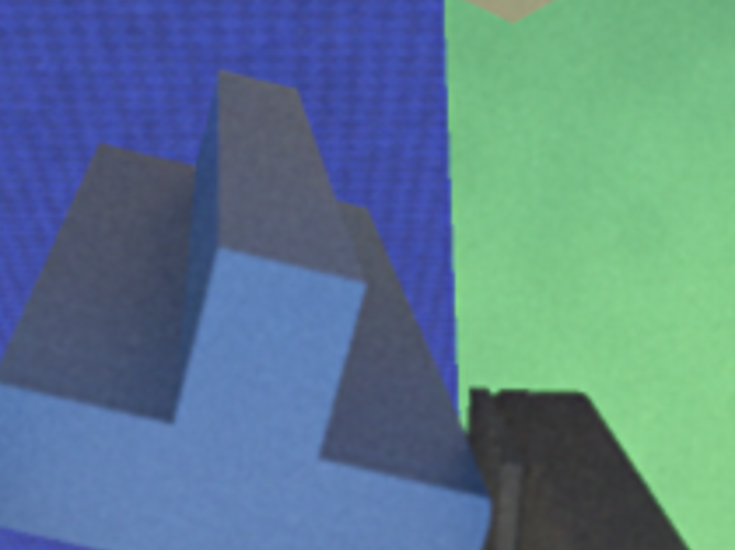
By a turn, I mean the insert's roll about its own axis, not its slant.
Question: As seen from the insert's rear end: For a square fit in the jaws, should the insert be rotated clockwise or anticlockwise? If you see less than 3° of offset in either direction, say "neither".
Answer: Anticlockwise
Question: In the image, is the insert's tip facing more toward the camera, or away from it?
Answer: Away
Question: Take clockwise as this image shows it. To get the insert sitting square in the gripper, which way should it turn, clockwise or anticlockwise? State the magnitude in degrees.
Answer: 12.4° anticlockwise
